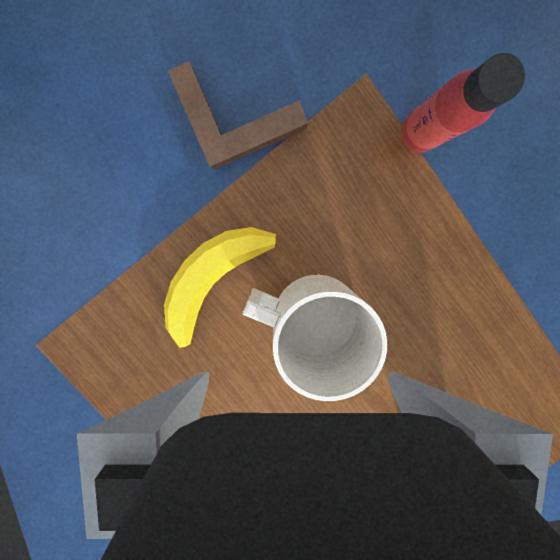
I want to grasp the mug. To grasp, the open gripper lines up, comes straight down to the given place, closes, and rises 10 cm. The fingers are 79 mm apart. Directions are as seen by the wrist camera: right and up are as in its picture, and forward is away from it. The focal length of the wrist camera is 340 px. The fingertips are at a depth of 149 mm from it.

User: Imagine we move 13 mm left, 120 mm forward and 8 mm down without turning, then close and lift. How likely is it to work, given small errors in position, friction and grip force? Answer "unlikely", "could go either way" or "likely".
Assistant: likely

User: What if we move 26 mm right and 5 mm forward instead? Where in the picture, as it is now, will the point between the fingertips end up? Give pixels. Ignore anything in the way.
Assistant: (355, 373)

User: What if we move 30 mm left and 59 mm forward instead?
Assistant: (245, 349)

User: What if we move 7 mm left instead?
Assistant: (283, 376)

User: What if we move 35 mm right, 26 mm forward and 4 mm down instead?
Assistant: (364, 370)
